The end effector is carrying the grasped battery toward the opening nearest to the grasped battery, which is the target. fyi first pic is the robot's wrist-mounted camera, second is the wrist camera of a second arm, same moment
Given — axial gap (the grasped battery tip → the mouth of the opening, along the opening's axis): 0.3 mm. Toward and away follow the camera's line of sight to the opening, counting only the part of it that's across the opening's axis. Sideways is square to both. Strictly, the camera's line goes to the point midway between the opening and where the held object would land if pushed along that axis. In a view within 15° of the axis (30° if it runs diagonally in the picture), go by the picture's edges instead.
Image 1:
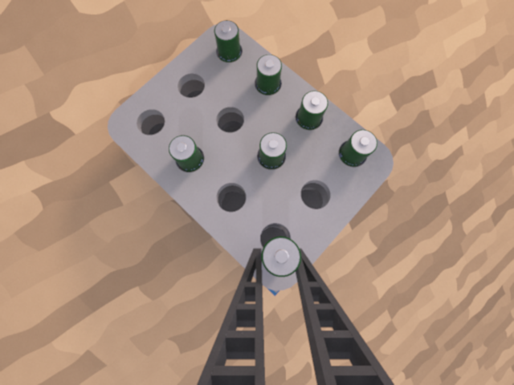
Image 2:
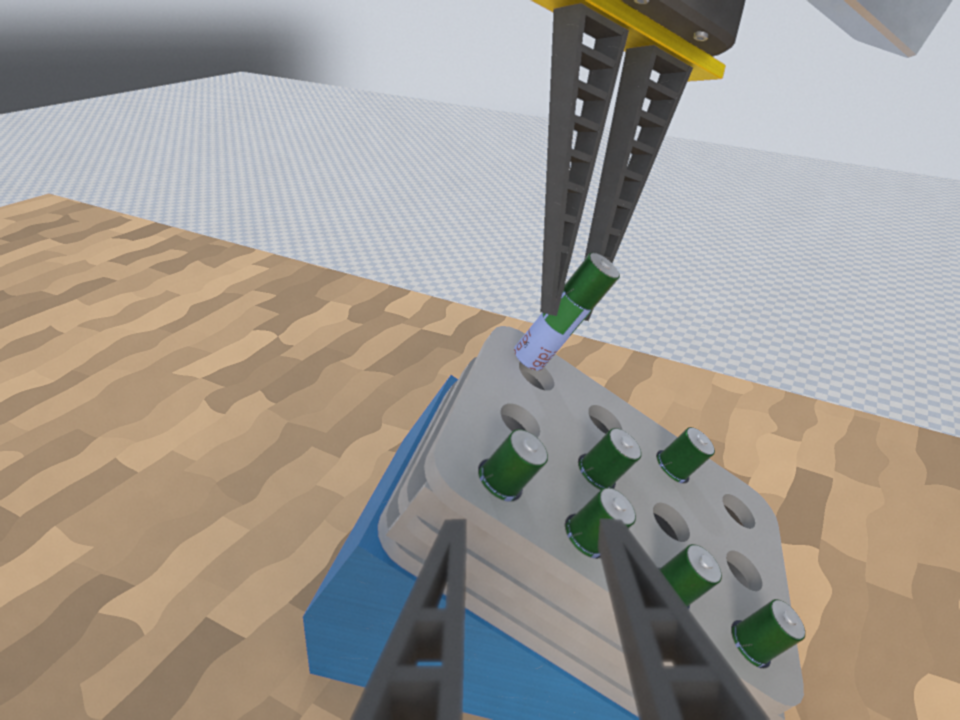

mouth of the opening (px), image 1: x=275, y=238
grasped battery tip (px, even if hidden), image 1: x=274, y=255
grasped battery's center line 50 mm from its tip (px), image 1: x=281, y=256
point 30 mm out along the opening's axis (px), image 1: x=280, y=235
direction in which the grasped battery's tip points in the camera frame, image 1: [0.02, 0.21, 0.98]
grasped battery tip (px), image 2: x=528, y=358
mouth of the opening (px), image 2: x=536, y=374
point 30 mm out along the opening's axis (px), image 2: x=581, y=320
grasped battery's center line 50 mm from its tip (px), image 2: x=604, y=265
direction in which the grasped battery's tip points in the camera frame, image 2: [-0.52, 0.67, 0.53]
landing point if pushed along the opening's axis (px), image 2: x=528, y=358
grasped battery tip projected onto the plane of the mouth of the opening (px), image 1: x=274, y=255
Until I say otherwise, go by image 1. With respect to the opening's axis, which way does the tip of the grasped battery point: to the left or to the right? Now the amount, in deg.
right, 1 degree
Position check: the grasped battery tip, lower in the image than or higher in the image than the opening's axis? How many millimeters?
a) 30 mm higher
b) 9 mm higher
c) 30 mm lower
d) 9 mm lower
d
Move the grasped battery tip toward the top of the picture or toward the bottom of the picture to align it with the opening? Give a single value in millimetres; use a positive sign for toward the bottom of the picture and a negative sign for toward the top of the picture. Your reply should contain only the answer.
-9
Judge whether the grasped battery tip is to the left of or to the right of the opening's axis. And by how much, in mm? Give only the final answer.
left, 1 mm
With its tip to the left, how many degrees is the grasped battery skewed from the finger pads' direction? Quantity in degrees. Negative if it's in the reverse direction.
-1
